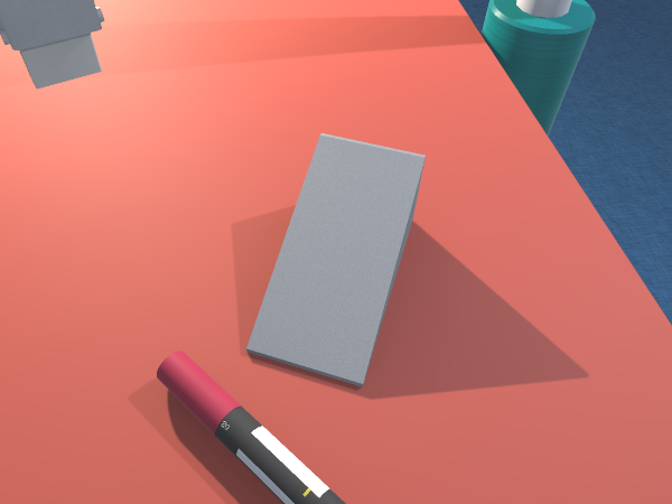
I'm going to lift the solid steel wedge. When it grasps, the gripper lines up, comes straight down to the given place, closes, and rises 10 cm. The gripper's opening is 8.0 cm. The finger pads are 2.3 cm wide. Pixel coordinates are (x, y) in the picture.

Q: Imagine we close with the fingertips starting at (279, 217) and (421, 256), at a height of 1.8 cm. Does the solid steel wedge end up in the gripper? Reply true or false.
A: true
